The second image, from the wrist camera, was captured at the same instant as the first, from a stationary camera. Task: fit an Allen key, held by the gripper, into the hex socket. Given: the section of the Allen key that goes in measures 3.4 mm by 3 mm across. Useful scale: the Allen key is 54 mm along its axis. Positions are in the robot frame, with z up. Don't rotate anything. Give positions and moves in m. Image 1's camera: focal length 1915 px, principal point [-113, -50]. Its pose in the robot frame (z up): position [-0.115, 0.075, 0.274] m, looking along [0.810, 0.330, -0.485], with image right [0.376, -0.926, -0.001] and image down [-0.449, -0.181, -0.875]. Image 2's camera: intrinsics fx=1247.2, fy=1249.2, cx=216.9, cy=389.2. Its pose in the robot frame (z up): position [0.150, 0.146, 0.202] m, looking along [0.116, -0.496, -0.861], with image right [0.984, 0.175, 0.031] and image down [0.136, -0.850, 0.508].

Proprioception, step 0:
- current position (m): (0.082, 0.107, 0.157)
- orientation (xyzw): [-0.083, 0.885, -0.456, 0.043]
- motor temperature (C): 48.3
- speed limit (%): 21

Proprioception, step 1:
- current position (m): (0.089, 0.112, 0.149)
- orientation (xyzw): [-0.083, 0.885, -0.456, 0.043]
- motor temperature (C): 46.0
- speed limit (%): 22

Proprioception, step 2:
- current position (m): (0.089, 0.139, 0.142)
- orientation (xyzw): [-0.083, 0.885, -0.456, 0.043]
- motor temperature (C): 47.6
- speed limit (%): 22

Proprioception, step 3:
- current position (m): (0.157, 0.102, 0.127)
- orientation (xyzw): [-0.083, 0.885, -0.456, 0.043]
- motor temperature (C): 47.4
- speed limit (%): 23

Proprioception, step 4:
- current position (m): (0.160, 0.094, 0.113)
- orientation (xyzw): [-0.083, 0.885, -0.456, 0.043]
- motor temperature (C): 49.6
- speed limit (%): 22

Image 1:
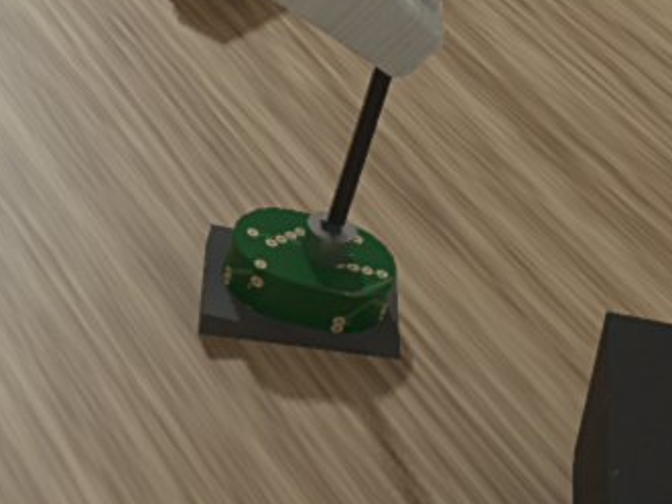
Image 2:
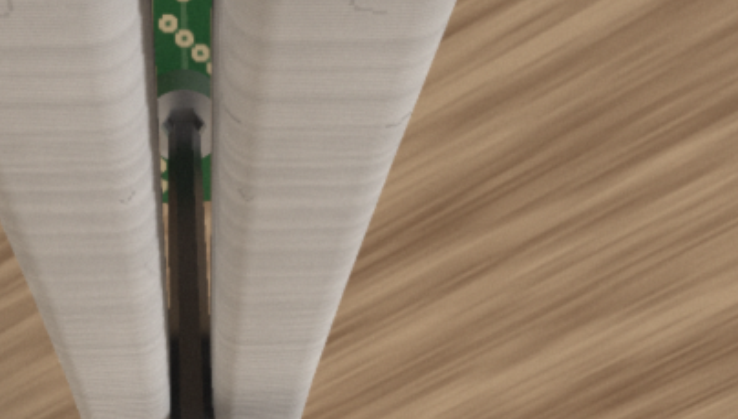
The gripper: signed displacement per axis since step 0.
(0.078, -0.013, -0.044)
